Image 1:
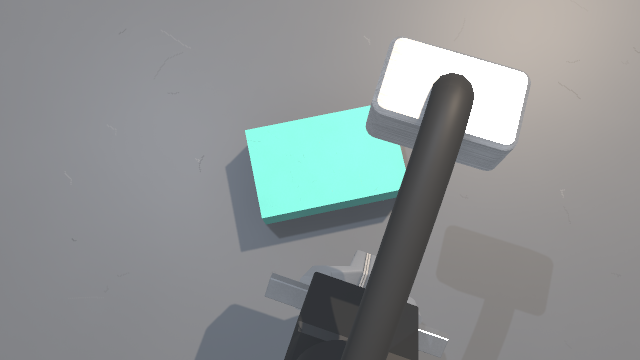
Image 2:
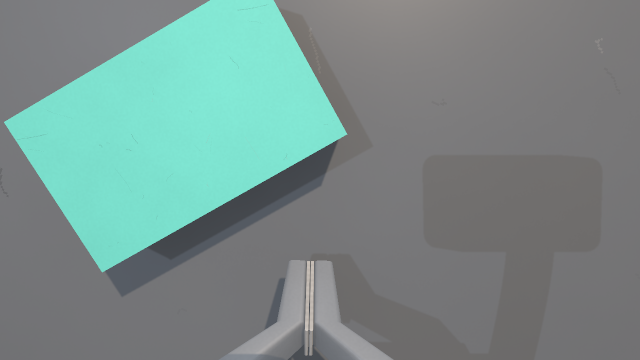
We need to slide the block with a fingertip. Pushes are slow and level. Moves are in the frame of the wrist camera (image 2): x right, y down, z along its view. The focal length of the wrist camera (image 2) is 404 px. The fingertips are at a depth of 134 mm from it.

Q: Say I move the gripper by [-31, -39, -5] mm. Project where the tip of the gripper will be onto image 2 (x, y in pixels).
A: [211, 153]

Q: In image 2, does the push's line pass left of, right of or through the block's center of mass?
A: Through it

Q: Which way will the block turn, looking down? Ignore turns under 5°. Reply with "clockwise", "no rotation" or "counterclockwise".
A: no rotation
